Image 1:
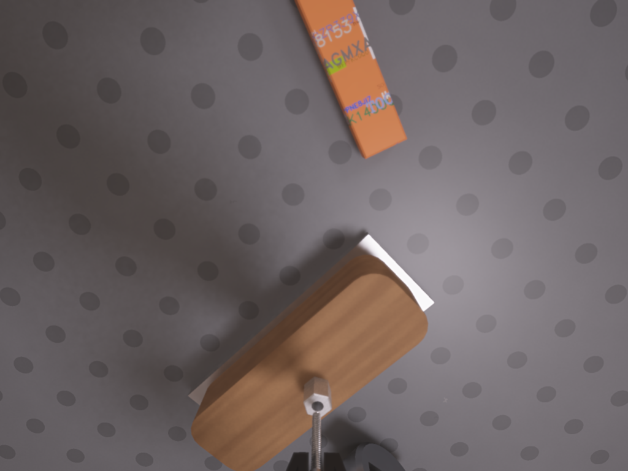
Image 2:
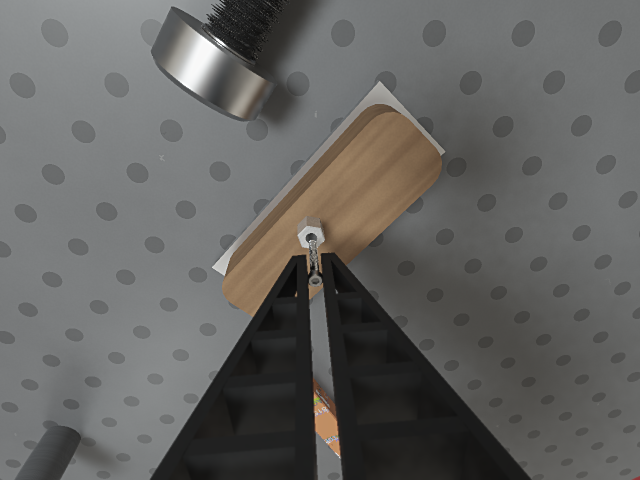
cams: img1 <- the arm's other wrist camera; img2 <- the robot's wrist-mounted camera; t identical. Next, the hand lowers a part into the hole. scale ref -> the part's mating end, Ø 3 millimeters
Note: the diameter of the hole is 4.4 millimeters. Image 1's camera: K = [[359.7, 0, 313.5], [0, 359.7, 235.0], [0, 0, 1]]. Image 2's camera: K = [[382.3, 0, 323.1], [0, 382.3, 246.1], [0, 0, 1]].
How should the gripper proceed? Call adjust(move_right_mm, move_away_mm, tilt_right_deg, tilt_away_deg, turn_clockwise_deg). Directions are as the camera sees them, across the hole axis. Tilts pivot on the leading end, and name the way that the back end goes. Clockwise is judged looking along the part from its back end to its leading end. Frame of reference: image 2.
adjust(-0.3, 0.0, 0, 0, 0)
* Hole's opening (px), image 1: (317,406)
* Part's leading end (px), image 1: (316,414)
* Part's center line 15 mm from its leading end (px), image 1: (316,451)
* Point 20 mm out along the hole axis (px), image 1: (317,454)
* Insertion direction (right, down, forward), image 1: [0.01, -0.28, 0.96]
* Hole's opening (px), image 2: (311,238)
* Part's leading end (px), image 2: (312,243)
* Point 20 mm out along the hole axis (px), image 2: (313,266)
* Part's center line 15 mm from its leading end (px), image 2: (314,264)
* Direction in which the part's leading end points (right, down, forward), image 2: [-0.06, -0.47, 0.88]
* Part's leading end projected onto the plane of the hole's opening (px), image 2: (312,238)
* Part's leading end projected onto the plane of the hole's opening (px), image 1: (316,406)
